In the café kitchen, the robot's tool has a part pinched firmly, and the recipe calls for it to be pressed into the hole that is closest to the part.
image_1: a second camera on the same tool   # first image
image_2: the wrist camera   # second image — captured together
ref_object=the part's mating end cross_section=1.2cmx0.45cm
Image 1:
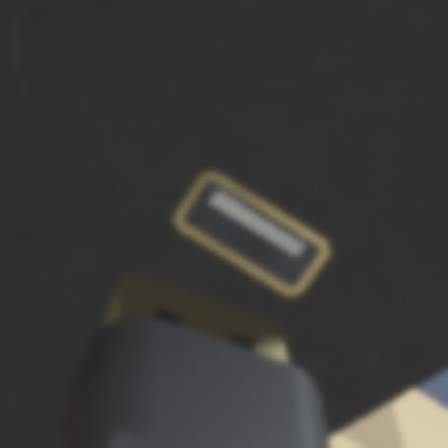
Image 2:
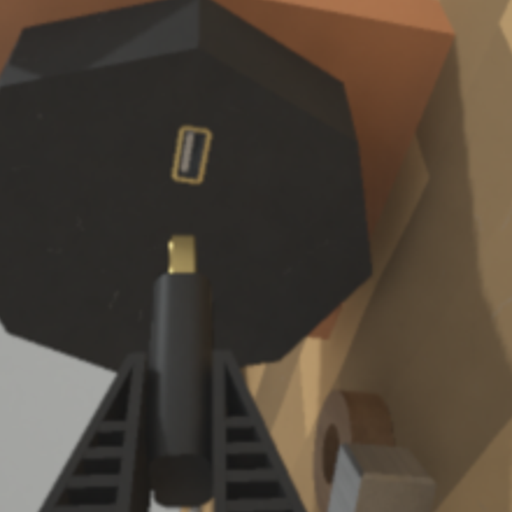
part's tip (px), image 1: [193, 323]
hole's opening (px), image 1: [252, 234]
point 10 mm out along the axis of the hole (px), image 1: [252, 272]
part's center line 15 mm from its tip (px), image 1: [194, 427]
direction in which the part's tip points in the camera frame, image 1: [0.01, -0.55, 0.83]
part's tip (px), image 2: [184, 260]
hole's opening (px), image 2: [191, 155]
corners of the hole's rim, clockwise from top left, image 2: [183, 129], [207, 132], [198, 180], [175, 177]
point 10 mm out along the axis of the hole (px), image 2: [190, 183]
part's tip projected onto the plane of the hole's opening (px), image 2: [188, 174]
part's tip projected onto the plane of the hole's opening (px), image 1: [204, 206]
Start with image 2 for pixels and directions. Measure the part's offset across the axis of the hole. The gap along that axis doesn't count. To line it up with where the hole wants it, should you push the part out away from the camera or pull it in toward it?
Pull in
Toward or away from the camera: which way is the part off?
Away from the camera
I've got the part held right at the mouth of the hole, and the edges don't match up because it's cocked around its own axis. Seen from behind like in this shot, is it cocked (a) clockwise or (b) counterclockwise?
b
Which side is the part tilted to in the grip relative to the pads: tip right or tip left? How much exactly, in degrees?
left, 1°
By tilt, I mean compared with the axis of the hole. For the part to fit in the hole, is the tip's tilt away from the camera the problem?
Yes
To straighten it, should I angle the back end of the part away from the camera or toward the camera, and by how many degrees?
Away from the camera, 3 degrees
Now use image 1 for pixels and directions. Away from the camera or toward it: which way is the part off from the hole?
toward
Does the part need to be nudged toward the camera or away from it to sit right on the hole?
Away from it
